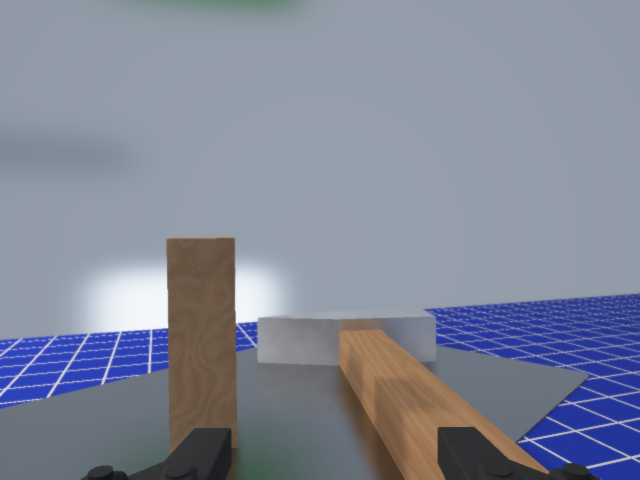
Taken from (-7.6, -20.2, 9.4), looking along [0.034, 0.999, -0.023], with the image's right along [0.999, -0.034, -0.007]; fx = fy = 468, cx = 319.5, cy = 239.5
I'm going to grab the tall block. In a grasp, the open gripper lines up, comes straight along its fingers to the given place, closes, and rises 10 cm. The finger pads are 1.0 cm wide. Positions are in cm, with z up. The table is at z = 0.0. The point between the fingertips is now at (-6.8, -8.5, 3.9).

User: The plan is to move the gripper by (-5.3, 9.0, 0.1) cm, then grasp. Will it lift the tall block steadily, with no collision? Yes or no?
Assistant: Yes
